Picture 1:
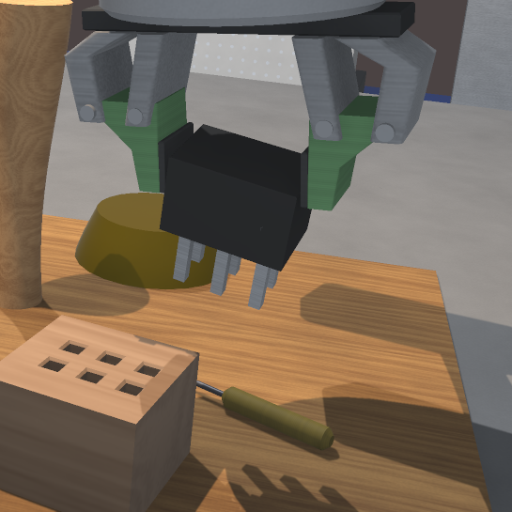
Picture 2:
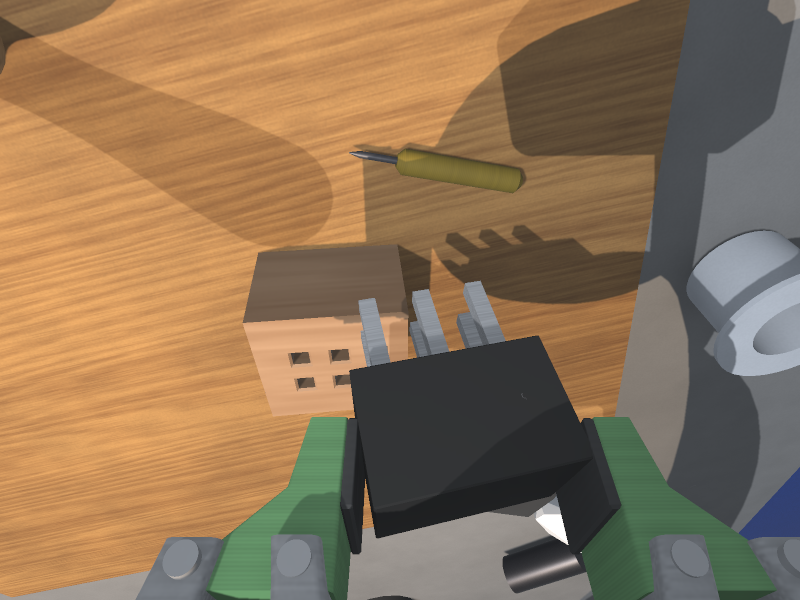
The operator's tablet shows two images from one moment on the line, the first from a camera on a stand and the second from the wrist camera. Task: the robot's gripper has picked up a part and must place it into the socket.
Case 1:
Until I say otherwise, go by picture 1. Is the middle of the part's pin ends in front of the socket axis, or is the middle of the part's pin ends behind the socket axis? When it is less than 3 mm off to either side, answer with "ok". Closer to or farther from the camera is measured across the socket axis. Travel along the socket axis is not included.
Behind
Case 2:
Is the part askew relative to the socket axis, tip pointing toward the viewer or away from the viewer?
Away
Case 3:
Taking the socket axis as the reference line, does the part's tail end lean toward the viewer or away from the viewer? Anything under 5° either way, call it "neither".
Toward
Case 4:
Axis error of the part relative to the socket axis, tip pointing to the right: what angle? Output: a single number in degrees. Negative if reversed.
-3
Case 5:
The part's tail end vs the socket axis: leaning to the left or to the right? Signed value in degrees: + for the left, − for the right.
-3
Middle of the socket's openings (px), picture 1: (101, 366)
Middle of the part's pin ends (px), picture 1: (224, 280)
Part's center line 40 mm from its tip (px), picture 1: (245, 166)
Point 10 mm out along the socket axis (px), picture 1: (103, 334)
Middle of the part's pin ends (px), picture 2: (418, 310)
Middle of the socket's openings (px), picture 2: (342, 369)
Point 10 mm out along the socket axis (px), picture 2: (342, 395)
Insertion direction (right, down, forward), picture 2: [-0.10, -0.66, 0.74]
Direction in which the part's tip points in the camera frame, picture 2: [-0.22, -0.79, 0.58]
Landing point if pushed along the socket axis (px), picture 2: (410, 265)
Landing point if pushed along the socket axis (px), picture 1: (219, 332)
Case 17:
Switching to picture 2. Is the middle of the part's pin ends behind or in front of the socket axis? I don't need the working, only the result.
In front
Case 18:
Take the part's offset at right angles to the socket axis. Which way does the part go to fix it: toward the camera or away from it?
Away from the camera, 39.0 mm.
